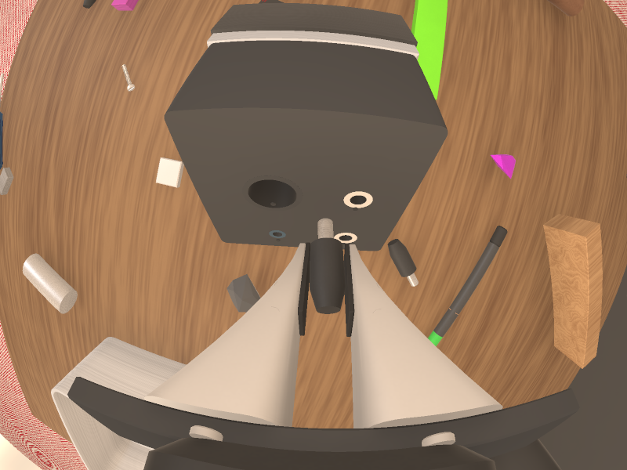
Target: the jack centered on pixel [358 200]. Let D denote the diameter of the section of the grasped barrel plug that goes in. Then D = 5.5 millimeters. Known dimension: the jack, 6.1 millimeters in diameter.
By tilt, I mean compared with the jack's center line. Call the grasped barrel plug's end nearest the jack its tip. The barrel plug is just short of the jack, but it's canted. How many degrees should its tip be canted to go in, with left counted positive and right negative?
-3°
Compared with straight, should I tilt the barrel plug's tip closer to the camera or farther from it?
Closer to the camera.
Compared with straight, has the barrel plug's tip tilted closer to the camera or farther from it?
Farther from the camera.
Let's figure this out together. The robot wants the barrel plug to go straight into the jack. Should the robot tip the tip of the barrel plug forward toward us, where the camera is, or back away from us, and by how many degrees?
Forward toward us, 7 degrees.
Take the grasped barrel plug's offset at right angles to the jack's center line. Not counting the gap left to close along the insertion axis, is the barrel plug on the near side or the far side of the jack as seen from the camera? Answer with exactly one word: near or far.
far
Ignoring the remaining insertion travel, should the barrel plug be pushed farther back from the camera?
No.
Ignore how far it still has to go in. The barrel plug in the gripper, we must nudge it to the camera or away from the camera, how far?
To the camera, 4.5 mm.
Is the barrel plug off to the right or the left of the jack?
It's off to the left.
